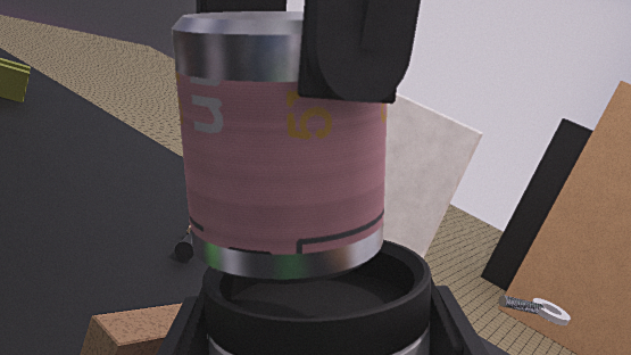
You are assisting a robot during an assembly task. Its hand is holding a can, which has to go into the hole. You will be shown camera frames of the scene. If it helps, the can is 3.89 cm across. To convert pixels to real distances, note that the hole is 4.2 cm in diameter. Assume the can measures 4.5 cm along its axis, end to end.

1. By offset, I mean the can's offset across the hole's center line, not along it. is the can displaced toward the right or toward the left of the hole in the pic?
toward the left
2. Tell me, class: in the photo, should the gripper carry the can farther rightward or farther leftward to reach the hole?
It should carry it farther rightward.
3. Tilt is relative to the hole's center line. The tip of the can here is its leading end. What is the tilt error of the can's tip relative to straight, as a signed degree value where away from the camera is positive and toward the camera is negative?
+3°
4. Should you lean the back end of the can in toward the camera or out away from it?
away
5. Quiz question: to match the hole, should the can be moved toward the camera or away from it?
Away from it
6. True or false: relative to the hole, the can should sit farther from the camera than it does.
True
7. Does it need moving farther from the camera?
Yes.
